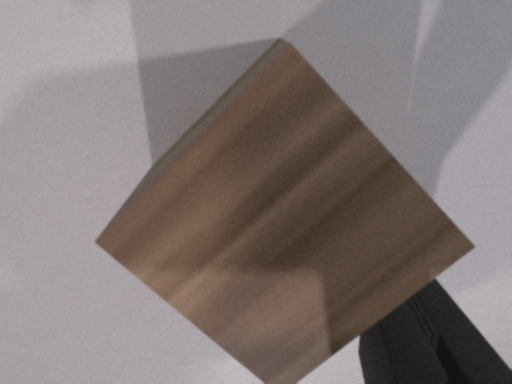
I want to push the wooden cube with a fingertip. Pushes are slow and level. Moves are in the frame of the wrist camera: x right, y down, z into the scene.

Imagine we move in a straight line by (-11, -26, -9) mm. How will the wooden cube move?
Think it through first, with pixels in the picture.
The push goes from (394, 315) to (355, 200).
In the picture, it goes mostly up.
The center of mass is at (279, 197). Projected to the push's height, it's at (277, 186).
The push's line passes right of the center of mass.
Pushing up, right of the center of mass, turns it counterclockwise.
Answer: It slides, and turns counterclockwise by about 25° (seen from above).

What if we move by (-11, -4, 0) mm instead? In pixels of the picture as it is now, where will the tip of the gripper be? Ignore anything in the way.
(346, 299)
